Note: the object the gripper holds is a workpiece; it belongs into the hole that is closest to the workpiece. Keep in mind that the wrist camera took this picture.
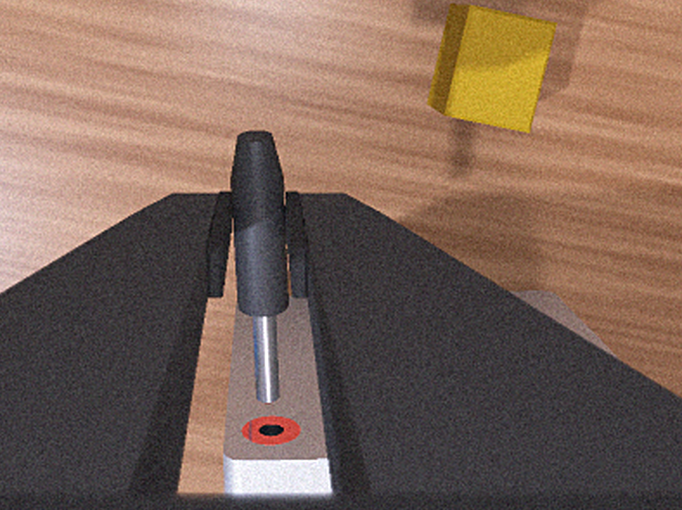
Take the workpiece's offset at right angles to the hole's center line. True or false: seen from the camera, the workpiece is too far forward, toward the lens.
True

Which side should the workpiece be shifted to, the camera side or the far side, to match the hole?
The far side, 1 mm.

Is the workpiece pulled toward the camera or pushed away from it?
pulled

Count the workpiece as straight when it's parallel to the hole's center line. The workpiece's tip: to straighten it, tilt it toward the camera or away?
Toward, by 10°.

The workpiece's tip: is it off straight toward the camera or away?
Away, by 10°.

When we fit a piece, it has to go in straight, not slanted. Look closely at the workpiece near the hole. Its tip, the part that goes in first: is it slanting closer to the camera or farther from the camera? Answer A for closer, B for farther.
B
